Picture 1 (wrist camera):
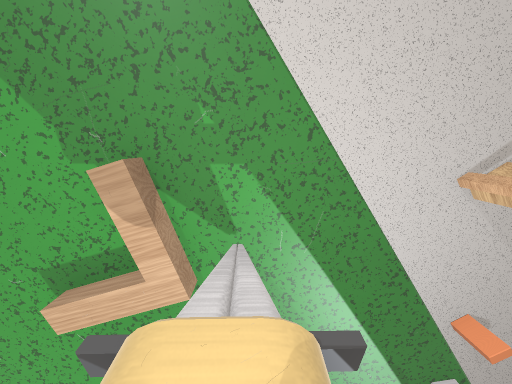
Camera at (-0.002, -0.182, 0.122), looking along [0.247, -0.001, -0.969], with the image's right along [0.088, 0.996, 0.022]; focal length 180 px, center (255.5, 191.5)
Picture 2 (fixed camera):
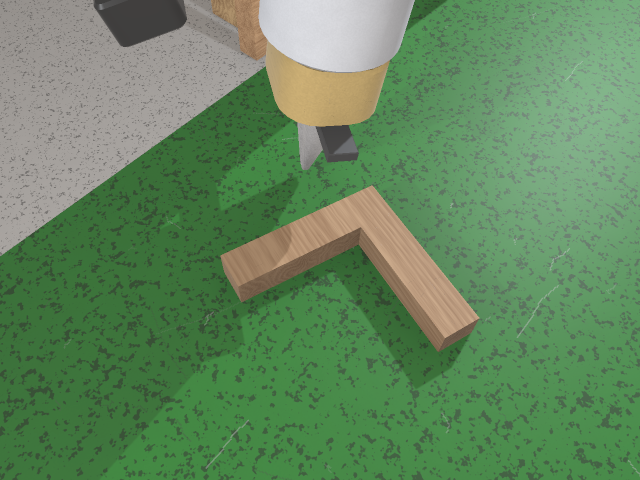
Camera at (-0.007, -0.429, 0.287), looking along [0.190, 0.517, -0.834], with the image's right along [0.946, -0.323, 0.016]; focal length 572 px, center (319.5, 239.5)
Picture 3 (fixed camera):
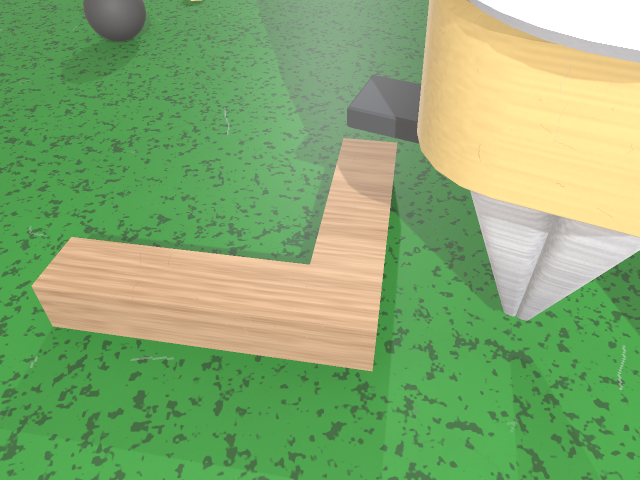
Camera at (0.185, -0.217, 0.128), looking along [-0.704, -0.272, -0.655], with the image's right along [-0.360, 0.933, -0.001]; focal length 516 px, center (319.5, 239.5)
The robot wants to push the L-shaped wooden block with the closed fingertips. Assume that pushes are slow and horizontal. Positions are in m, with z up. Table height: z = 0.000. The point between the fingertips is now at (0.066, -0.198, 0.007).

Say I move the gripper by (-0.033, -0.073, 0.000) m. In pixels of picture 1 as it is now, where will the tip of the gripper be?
(123, 211)

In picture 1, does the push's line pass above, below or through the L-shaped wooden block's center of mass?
Above it

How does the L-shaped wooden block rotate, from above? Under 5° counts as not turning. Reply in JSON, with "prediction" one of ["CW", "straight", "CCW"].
{"prediction": "CCW"}
